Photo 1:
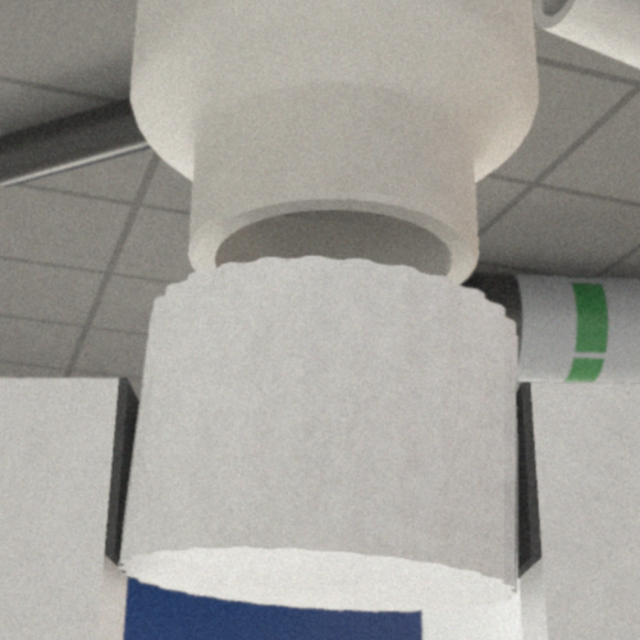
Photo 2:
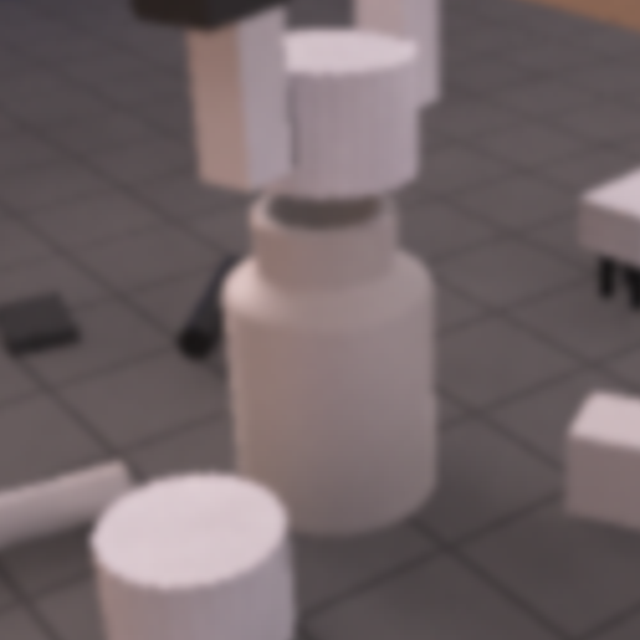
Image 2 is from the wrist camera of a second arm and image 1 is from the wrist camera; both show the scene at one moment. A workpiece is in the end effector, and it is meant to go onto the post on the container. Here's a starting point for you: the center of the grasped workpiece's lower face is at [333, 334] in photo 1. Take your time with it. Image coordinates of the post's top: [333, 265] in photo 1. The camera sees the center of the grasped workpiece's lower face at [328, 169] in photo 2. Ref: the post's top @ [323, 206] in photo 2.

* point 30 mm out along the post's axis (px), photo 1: [331, 530]
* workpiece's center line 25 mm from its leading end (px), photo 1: [318, 568]
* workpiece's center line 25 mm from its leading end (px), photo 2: [326, 58]
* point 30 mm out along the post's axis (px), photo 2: [315, 76]
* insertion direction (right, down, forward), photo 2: [0.02, 0.89, 0.45]
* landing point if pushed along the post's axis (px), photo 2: [330, 208]
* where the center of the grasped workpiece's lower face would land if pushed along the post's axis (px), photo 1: [334, 257]
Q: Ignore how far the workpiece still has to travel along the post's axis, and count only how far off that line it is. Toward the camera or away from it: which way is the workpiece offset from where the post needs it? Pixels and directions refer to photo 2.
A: Toward
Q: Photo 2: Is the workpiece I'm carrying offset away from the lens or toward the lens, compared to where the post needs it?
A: It's offset toward the lens.
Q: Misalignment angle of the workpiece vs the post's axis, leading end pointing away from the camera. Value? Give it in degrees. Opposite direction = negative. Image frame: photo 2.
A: -3
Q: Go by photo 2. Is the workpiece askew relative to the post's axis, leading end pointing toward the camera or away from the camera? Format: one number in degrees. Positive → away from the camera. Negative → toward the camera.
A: -3
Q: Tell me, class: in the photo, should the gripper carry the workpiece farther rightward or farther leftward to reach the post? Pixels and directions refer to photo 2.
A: It should carry it farther leftward.
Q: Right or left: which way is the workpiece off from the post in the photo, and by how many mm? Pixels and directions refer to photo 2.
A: Right, 1.7 mm
